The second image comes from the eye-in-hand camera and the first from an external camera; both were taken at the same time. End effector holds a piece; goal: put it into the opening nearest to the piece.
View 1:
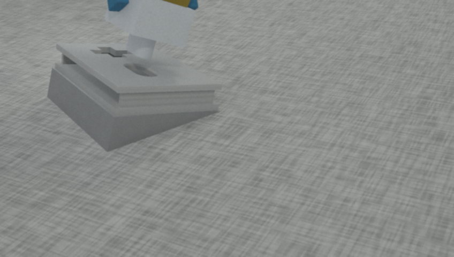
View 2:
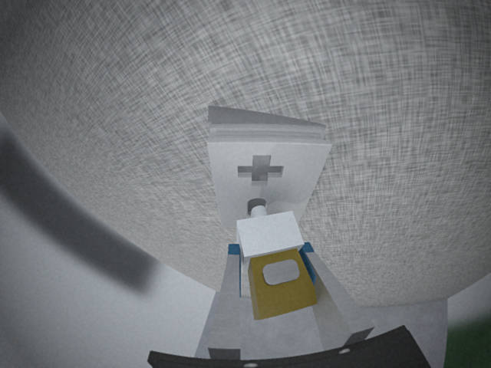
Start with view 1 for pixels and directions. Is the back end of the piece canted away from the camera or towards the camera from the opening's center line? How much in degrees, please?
Away, 5°
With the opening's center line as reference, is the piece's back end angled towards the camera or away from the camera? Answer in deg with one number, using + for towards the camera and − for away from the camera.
-5
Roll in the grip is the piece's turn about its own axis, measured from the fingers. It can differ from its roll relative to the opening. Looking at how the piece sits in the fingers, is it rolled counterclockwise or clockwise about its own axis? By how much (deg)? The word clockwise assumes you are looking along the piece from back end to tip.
0°
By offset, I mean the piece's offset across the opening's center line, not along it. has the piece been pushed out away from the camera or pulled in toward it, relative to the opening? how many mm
pushed out away from the camera, 5.4 mm
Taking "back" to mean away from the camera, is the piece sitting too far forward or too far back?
too far back
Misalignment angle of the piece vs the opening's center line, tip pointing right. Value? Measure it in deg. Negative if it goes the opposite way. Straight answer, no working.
-10
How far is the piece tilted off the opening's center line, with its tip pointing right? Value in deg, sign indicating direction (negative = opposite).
-10
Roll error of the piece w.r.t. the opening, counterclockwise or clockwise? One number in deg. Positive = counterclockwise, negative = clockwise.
-1
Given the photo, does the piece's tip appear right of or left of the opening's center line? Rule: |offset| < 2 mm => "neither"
Left
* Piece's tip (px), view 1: [137, 54]
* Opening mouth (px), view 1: [141, 69]
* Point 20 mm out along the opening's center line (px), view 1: [144, 37]
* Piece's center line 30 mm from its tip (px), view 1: [151, 6]
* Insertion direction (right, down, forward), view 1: [-0.15, 0.94, 0.32]
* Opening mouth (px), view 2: [256, 209]
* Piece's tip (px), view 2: [257, 214]
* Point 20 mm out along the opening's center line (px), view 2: [257, 232]
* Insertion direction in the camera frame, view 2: [-0.01, -0.78, 0.62]
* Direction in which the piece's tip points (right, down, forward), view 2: [-0.20, -0.77, 0.60]
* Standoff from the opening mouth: 8.1 mm
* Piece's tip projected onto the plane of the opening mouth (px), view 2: [256, 204]
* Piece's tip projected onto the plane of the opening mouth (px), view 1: [136, 67]
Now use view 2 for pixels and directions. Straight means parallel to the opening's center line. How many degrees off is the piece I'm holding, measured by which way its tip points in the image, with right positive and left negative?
-11°
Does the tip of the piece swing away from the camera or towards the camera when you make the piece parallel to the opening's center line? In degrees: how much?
Away, 1°
